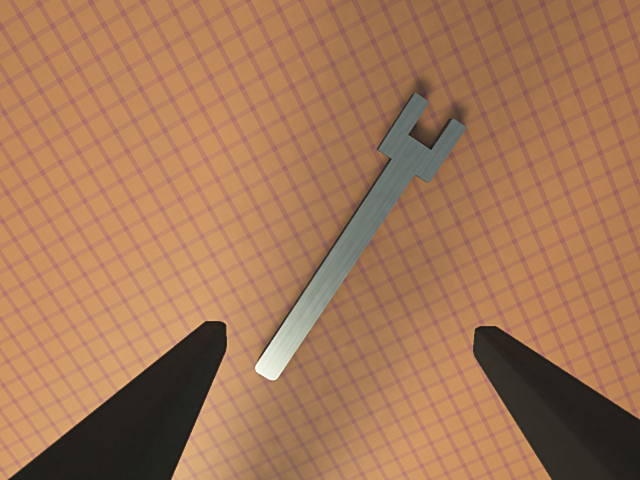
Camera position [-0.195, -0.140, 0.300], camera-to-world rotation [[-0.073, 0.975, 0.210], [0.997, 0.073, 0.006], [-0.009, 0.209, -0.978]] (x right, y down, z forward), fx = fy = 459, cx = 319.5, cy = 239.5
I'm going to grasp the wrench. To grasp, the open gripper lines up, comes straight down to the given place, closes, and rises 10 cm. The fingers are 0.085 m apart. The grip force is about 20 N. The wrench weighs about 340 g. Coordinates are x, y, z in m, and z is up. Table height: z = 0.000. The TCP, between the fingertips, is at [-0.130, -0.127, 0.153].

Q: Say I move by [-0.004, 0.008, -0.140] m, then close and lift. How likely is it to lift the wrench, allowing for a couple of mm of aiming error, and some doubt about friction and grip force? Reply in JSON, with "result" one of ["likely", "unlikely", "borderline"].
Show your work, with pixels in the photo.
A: Open fingertips: [284, 240] and [417, 242]
Their height above the table: 0.013 m
Way in: clear.
Between the pads: nothing. They close 0.002 m short of it.
Answer: {"result": "unlikely"}
